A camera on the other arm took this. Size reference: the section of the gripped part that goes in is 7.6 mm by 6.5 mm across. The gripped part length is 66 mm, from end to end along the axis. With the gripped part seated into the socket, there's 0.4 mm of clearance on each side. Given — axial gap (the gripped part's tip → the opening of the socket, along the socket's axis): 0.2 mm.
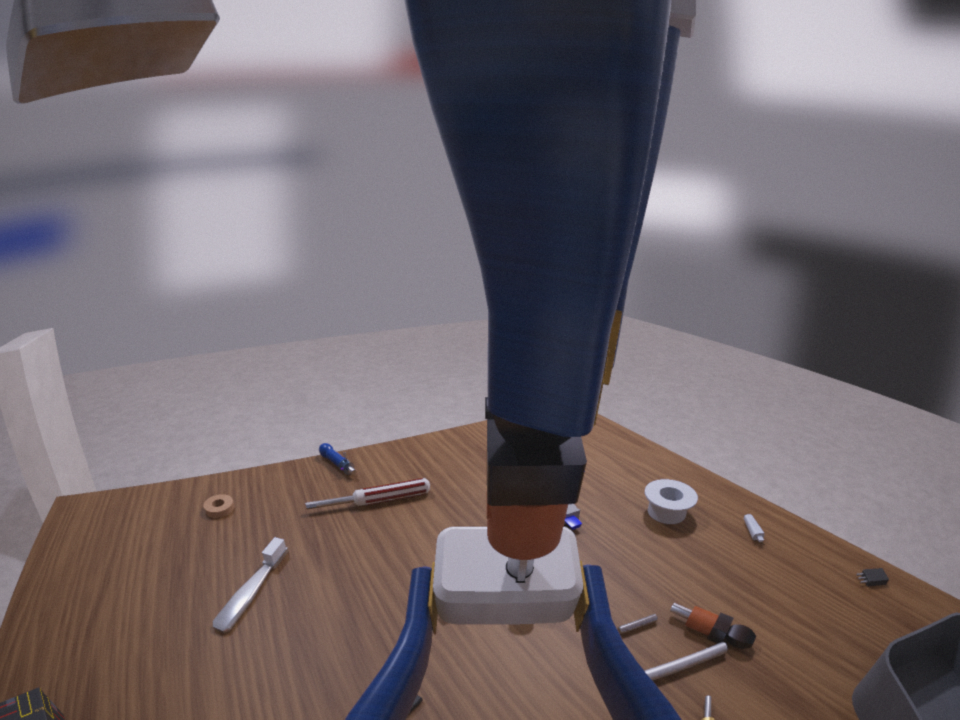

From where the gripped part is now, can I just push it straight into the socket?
Yes. It's lined up and straight, so push it straight in.
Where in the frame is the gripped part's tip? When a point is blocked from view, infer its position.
(520, 567)
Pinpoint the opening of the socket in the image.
(519, 567)
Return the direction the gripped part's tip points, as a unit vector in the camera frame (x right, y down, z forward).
[0.00, 0.84, 0.54]
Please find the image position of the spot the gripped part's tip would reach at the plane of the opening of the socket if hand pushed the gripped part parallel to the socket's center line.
(520, 567)
